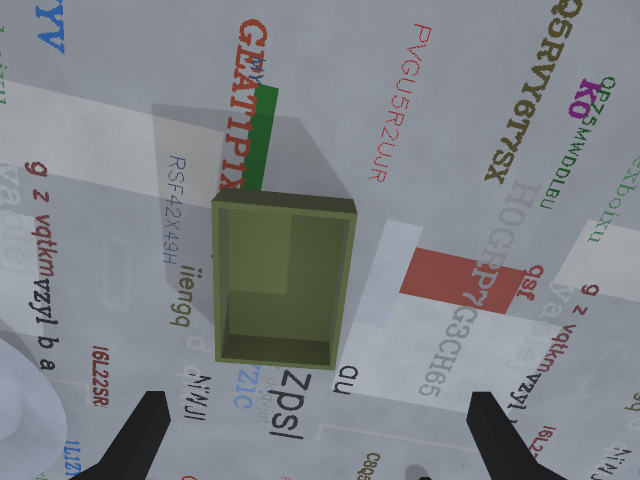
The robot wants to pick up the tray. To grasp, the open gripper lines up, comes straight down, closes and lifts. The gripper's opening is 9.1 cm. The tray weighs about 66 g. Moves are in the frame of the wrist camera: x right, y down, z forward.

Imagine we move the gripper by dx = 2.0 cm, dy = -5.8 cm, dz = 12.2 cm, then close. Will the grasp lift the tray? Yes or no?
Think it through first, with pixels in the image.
Open fingertips: (278, 228) and (421, 228)
Their height above the table: 1.8 cm
Way in: clear.
The fingers overlap it by 1.1 cm from their tips.
Width at the pads: 0.4 cm
Once gripped, the pads press on it head-on.
Weight: about 66 g
Center of mass: (282, 279), 6.3 cm horizontally from the middle of where it's gripped
The pads can hold that.
Answer: Yes

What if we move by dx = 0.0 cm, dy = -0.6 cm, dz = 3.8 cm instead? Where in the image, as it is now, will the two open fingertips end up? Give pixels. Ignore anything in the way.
(206, 349) and (431, 349)

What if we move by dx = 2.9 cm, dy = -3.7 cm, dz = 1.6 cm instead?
(272, 279) and (535, 280)

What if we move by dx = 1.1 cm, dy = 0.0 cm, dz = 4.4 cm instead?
(236, 359) and (452, 359)

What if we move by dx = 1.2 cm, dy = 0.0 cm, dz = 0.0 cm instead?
(206, 406) and (507, 406)
